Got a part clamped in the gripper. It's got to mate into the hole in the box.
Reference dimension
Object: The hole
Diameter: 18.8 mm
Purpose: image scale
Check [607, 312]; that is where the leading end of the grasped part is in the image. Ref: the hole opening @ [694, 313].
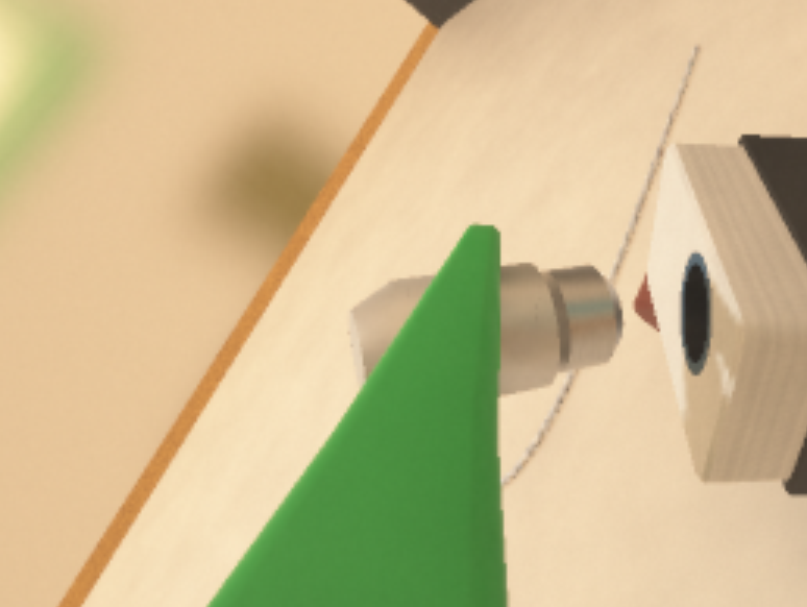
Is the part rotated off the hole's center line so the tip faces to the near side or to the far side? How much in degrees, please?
Far side, 16°
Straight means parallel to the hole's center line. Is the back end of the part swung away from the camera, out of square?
No
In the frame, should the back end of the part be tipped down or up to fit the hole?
up
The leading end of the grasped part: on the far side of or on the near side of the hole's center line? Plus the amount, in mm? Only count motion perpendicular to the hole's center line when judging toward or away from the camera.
Hard to tell from this view: probably between 2.0 mm to the near side and 9.0 mm to the far side. I'd look again from closer, or from another side.
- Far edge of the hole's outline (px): [682, 313]
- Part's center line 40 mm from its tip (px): [382, 350]
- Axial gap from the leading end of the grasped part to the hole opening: 16.6 mm
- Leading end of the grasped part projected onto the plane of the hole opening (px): [695, 312]
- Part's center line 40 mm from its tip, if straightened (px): [380, 311]
